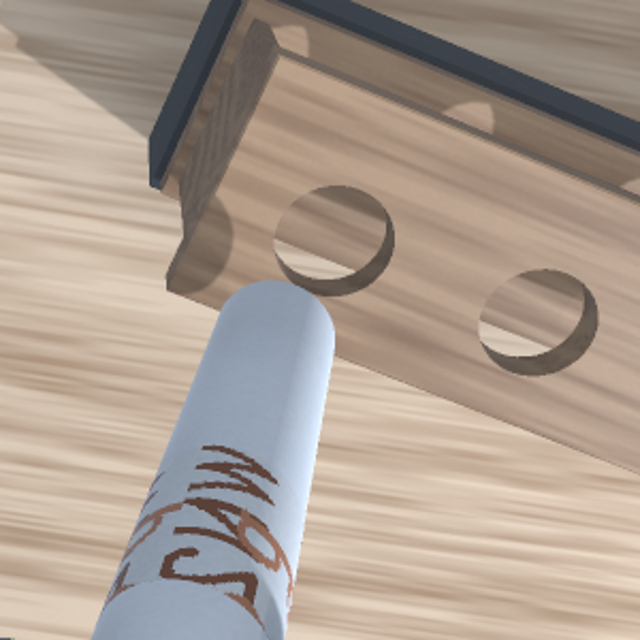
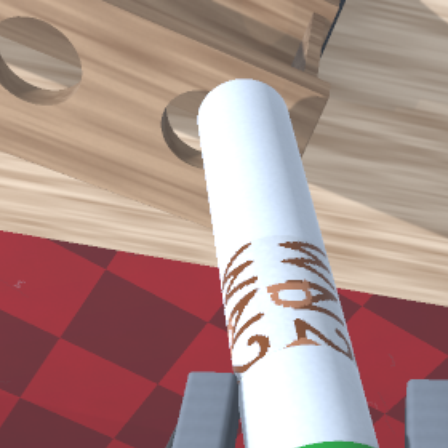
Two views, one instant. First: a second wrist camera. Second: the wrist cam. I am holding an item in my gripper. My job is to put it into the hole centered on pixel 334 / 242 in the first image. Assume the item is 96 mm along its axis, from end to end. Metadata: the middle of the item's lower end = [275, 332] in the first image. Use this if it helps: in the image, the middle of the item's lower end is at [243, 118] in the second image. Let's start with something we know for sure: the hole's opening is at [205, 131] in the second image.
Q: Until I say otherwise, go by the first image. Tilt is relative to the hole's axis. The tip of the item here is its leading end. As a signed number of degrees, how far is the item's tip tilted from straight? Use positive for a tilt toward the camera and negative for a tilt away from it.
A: -6°

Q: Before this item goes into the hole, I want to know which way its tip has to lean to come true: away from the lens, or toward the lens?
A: Toward the lens

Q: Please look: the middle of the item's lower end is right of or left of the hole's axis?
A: left

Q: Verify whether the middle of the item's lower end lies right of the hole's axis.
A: no

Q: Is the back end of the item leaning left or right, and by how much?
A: Left, 12°

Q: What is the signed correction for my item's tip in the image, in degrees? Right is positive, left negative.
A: -12°

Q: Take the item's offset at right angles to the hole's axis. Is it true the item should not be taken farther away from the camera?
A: Yes

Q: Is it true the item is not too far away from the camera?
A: No
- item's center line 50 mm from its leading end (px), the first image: [221, 527]
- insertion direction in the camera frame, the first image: [0.02, -0.31, 0.95]
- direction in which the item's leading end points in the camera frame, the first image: [0.25, -0.27, 0.93]
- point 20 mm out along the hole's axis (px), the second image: [190, 185]
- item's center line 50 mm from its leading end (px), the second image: [278, 289]
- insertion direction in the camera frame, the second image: [0.01, -0.71, 0.70]
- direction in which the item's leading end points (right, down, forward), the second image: [-0.21, -0.72, 0.66]
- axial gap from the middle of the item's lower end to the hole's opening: 11.1 mm
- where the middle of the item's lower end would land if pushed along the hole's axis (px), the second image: [249, 89]
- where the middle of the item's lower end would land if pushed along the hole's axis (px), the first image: [268, 299]
